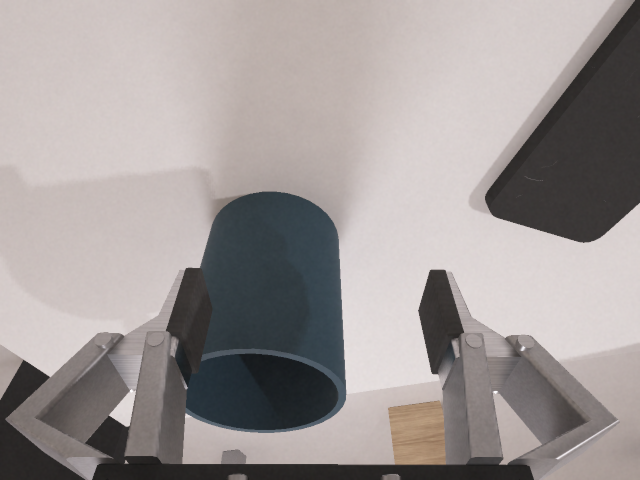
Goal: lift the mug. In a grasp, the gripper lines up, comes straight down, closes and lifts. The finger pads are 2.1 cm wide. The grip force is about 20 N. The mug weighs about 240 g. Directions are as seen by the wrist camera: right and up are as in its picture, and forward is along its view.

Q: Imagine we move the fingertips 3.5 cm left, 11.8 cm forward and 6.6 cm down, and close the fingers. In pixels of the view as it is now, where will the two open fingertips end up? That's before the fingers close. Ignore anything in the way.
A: (203, 370) and (324, 370)

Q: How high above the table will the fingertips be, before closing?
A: 4.9 cm

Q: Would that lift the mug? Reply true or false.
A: true

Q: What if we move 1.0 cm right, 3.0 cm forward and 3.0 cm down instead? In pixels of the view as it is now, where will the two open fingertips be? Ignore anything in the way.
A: (250, 349) and (429, 350)

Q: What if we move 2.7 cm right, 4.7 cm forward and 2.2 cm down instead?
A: (291, 323) and (455, 324)
